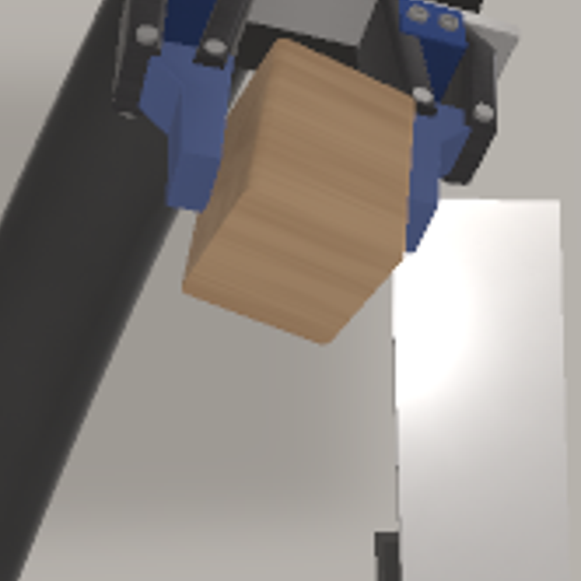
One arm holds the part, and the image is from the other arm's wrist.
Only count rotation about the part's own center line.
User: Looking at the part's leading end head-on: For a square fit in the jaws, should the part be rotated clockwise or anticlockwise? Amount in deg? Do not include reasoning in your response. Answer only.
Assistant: anticlockwise, 11.4 deg
